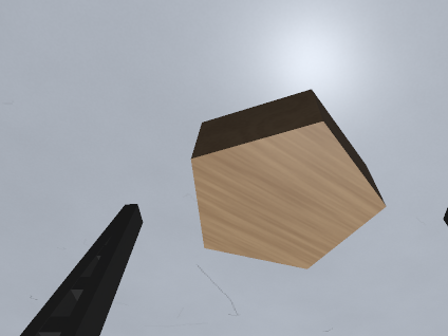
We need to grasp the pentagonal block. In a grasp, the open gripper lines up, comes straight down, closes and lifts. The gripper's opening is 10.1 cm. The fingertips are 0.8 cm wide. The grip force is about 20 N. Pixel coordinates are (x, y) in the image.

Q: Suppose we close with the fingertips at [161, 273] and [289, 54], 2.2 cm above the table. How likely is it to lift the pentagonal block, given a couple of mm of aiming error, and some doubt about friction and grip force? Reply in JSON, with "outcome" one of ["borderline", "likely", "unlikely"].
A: {"outcome": "unlikely"}
